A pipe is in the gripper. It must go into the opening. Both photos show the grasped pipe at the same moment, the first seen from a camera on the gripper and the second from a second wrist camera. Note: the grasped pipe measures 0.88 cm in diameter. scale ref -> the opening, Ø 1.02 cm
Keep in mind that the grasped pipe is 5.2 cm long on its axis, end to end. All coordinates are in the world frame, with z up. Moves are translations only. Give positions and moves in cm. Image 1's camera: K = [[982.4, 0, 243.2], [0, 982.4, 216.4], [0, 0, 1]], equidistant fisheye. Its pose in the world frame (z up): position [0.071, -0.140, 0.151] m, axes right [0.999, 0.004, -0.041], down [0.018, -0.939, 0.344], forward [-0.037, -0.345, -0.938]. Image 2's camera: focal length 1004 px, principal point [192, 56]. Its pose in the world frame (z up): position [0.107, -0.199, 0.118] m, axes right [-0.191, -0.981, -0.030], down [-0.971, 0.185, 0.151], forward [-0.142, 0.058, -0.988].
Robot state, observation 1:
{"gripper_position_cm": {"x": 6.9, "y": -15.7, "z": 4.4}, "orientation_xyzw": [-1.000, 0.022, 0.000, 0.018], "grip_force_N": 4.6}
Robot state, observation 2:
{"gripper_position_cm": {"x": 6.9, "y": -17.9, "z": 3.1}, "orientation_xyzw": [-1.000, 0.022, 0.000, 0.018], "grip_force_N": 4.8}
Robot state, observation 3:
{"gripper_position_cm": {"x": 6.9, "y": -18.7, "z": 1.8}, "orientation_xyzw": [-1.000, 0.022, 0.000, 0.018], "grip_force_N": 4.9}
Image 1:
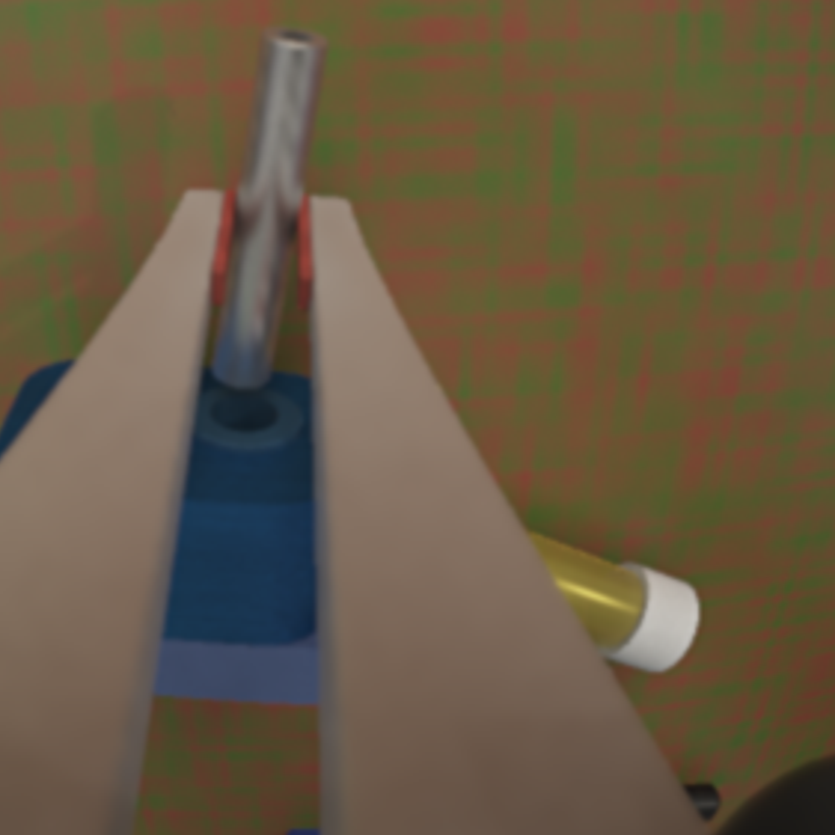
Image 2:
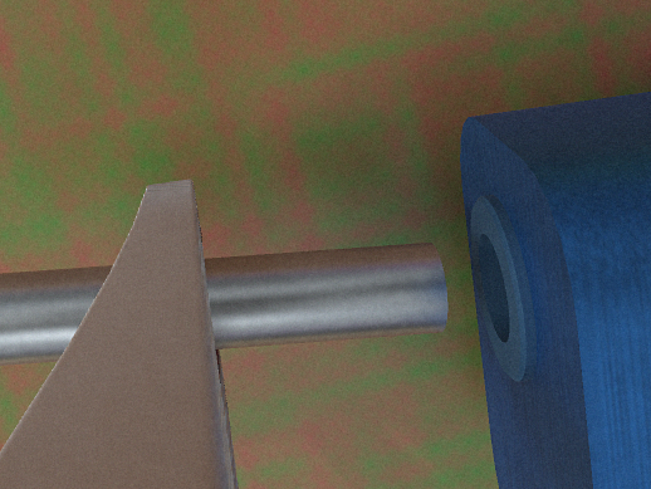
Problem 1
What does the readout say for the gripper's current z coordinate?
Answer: 1.8
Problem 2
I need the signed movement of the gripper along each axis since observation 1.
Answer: {"x": 0.0, "y": -3.0, "z": -2.6}
